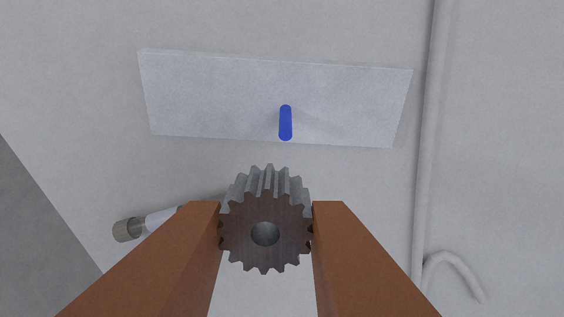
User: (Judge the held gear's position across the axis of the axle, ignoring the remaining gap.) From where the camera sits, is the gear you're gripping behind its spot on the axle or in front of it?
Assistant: In front

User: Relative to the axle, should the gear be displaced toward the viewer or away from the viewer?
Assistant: Away from the viewer

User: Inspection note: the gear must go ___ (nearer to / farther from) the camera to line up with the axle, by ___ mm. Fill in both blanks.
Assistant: Farther from, 1.7 mm

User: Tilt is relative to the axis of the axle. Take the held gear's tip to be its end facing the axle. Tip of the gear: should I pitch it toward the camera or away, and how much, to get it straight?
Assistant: Toward, 11°

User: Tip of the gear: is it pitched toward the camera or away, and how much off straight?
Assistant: Away, 11°

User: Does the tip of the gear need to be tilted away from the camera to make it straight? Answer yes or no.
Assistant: no

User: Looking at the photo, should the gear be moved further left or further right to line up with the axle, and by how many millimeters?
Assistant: Further right, 4.6 mm

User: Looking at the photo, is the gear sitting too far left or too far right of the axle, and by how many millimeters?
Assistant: Too far left, 4.6 mm
